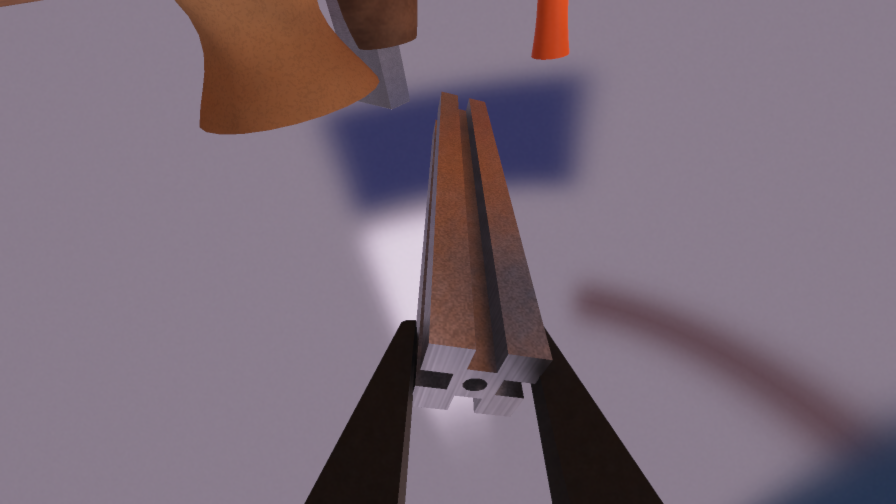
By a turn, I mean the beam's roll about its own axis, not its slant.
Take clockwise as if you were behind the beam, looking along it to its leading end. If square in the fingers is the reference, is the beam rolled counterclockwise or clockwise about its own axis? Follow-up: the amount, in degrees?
13° clockwise
